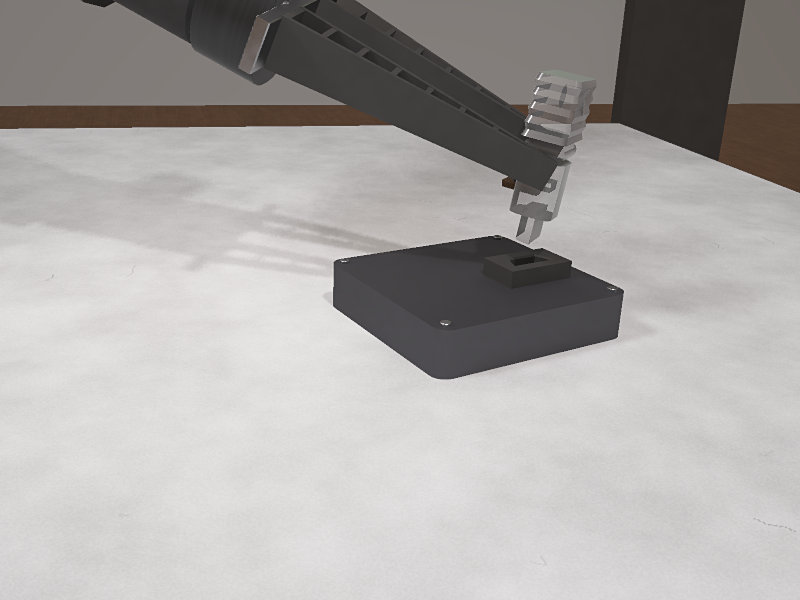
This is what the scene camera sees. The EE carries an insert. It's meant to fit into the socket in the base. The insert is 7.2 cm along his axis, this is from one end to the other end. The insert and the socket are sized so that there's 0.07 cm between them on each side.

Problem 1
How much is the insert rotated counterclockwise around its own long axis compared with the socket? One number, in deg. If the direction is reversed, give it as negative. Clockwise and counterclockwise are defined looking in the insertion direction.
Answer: 33.9

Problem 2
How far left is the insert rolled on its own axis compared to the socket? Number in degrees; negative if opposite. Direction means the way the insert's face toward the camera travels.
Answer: -33.9

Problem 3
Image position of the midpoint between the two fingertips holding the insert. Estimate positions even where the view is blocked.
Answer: [554, 166]

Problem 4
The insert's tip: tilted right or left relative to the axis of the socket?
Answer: left

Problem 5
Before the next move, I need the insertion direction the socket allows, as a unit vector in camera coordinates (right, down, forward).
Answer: [-0.04, 0.93, 0.36]

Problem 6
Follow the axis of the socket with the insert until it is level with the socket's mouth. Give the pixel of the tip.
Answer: [525, 257]

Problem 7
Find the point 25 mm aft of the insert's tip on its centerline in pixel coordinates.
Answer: [540, 184]

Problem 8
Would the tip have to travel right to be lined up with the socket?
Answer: yes

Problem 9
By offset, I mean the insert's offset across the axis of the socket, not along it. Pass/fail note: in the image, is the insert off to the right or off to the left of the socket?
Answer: Off to the left

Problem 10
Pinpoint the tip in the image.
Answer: [526, 238]

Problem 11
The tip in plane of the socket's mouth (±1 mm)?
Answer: no

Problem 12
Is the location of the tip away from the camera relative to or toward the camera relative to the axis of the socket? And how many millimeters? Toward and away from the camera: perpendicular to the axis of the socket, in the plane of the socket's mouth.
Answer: away, 1.7 mm

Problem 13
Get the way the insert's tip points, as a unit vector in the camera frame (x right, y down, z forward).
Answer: [-0.19, 0.92, 0.36]

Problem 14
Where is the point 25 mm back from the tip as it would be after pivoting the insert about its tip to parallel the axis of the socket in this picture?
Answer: [532, 183]

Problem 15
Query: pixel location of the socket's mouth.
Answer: [528, 259]

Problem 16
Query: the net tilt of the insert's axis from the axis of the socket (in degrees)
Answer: 8.7°
